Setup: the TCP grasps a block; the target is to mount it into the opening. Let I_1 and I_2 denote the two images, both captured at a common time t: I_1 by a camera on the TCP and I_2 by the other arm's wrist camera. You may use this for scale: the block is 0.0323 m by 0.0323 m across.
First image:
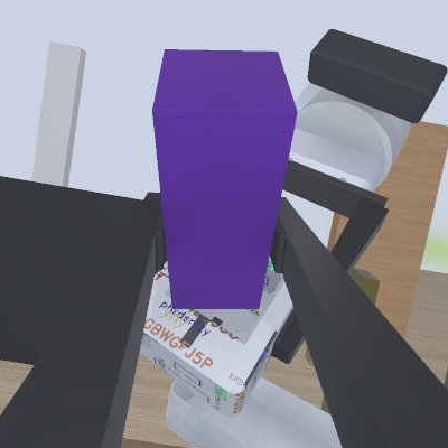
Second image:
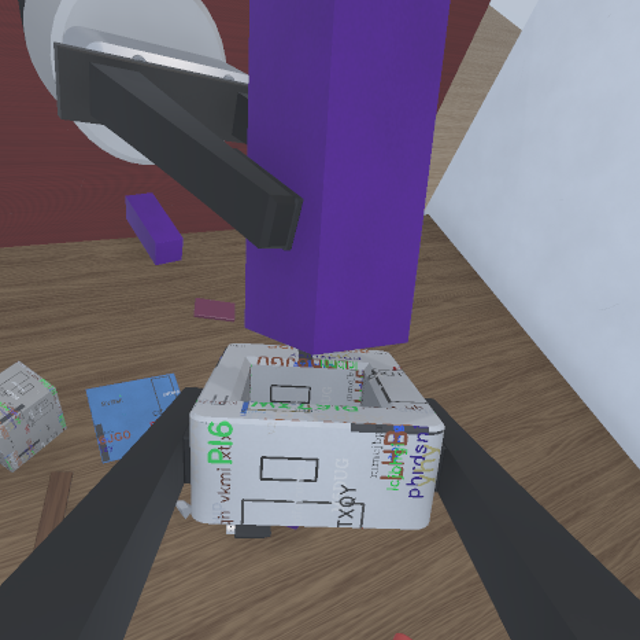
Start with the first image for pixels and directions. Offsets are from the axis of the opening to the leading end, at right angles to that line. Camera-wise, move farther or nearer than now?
Farther
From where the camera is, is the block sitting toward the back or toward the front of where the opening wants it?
front
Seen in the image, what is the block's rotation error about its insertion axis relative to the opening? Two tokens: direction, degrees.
anticlockwise 34.5
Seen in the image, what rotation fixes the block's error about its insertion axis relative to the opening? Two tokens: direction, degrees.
clockwise 34.5
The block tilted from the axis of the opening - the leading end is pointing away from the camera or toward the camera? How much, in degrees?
away, 0.3°
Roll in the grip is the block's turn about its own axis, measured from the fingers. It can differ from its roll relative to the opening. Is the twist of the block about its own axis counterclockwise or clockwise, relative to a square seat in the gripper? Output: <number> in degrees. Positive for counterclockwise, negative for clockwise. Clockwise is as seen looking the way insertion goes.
0.0
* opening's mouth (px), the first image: x=228, y=283
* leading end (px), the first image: x=215, y=272
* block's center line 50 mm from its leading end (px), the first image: x=218, y=179
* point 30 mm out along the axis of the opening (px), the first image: x=232, y=237
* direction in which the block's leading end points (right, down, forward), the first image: [-0.02, 0.74, 0.68]
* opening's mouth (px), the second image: x=310, y=378
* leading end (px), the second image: x=324, y=335
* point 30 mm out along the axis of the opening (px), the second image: x=317, y=266
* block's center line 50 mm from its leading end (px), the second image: x=338, y=135
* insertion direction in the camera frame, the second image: [-0.07, 0.95, 0.31]
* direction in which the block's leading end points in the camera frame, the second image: [-0.06, 0.95, 0.30]
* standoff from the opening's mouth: 11 mm
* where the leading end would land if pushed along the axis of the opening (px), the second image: x=321, y=373
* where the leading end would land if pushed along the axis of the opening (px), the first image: x=214, y=288
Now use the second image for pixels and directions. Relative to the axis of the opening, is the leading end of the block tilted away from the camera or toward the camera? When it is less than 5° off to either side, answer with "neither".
neither
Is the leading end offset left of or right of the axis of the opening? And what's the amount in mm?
right, 3 mm
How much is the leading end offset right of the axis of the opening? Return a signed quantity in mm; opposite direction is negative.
3
